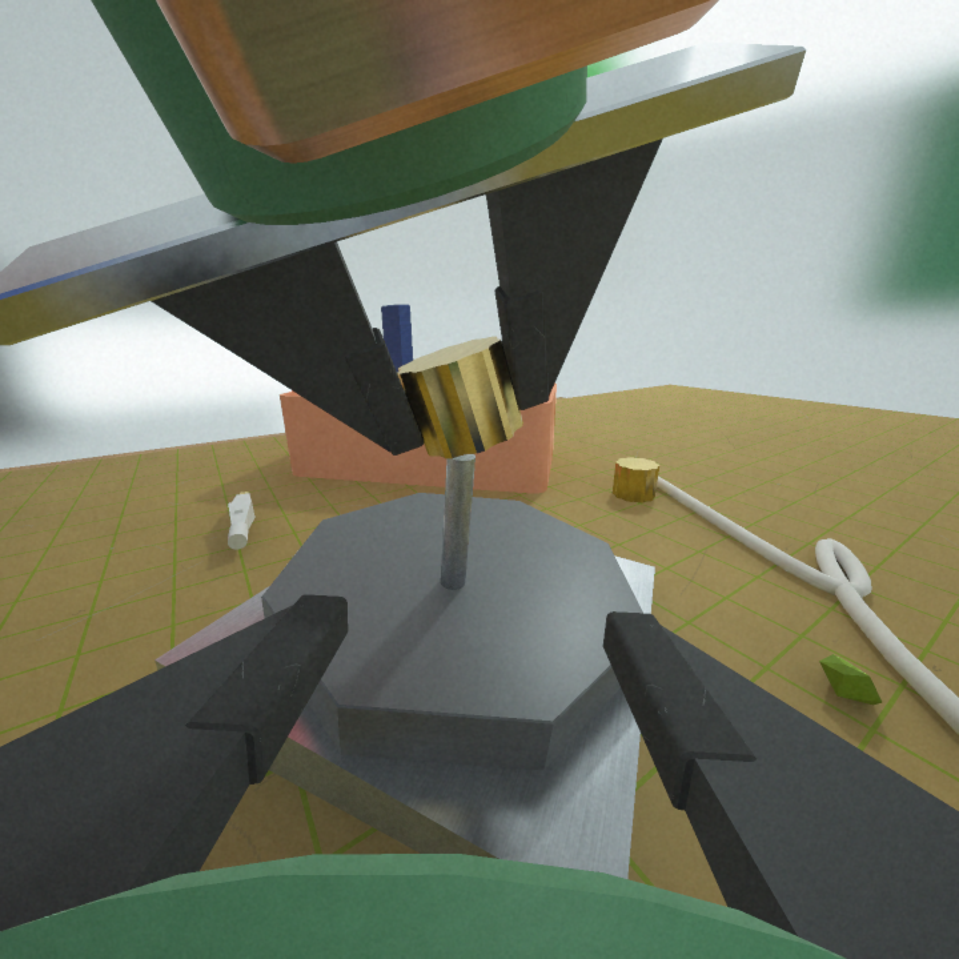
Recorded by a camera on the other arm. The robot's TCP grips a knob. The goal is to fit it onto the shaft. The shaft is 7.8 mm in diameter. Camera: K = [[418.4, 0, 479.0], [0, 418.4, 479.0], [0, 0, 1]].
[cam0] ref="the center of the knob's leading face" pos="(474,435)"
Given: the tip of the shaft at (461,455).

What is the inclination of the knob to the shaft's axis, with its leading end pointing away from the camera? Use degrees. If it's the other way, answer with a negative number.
4

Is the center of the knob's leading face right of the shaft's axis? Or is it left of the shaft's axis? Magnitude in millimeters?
3.0 mm right

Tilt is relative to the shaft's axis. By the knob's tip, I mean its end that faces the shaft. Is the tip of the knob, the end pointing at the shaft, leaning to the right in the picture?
Yes

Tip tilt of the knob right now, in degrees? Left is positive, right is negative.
-21°
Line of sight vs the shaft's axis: 71°
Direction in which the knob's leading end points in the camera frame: [0.28, 0.86, 0.43]
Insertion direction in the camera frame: [-0.08, 0.92, 0.38]
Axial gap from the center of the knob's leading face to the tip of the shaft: 6.3 mm
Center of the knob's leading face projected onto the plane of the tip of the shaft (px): (472,457)
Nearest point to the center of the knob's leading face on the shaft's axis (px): (462,433)
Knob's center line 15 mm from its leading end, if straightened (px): (478,377)
